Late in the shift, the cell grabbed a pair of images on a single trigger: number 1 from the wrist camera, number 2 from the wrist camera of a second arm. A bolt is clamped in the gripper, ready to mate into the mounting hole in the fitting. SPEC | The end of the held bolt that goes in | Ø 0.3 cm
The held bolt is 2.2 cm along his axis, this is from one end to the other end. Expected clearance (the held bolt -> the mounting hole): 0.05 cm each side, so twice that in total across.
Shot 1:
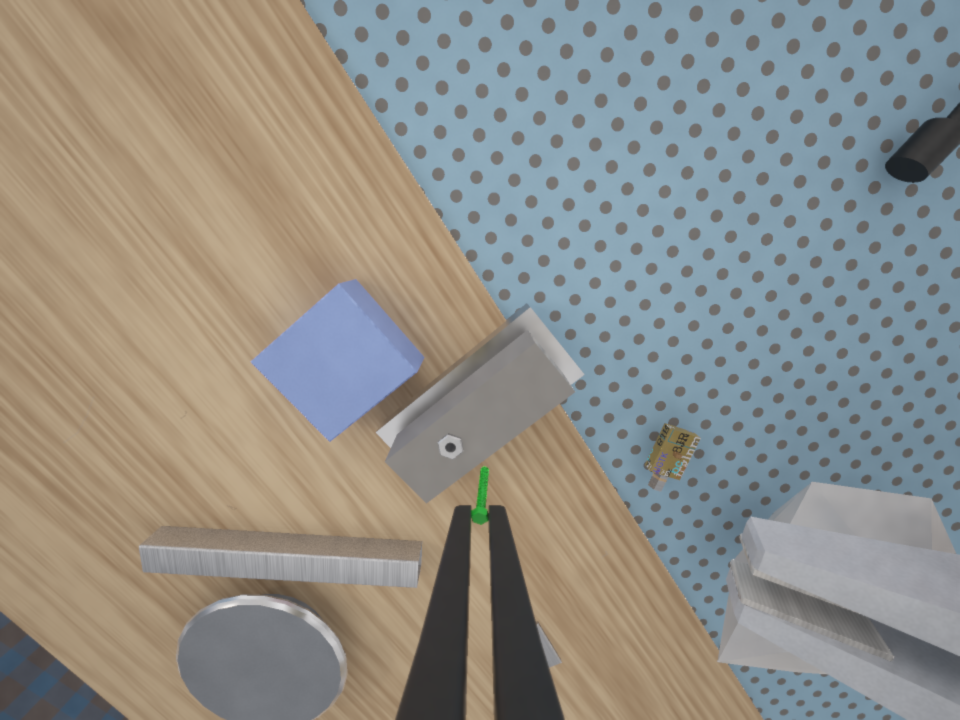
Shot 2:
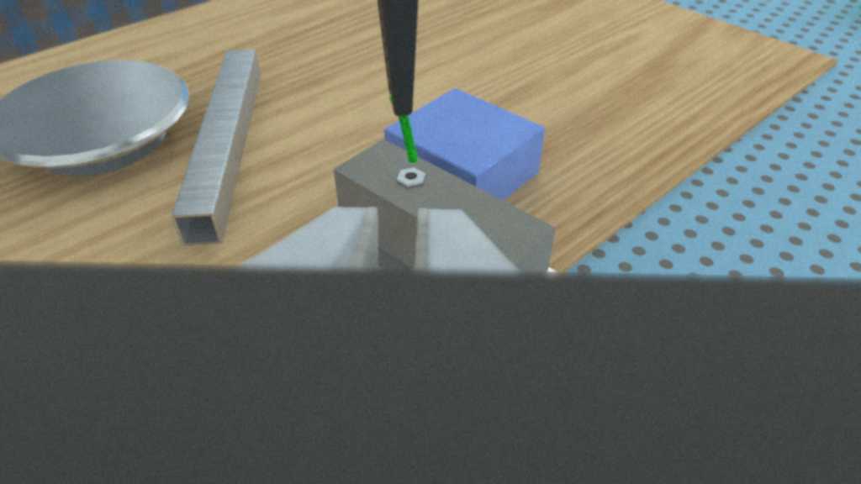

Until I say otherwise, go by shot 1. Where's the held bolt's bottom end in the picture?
[484, 469]
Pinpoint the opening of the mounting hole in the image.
[450, 447]
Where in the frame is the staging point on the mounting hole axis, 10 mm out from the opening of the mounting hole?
[448, 461]
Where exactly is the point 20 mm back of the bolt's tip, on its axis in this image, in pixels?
[480, 514]
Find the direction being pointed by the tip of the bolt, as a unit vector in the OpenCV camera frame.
[0.08, -0.41, 0.91]
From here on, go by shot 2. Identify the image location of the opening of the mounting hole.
[410, 175]
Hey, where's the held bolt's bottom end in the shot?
[413, 160]
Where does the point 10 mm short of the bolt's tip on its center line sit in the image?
[406, 131]
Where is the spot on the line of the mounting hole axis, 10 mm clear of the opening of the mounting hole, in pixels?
[410, 150]
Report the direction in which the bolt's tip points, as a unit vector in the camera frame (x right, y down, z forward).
[0.17, 0.76, 0.63]
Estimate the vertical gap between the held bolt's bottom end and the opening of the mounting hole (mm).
14.8 mm
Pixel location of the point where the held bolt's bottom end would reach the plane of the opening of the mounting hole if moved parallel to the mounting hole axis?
[414, 200]
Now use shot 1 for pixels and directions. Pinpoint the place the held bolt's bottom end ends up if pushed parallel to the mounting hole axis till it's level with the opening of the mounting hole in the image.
[484, 449]
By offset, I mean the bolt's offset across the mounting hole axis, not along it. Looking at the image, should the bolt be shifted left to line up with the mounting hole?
Yes
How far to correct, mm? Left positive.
12.5 mm
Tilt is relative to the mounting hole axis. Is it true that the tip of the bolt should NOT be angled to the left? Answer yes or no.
no
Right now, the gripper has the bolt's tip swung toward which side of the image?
Right
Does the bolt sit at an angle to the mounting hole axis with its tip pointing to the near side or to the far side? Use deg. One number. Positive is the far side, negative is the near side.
-9
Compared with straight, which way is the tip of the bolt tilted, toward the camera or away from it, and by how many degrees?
Toward the camera, 9°
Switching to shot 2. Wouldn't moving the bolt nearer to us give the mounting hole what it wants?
No
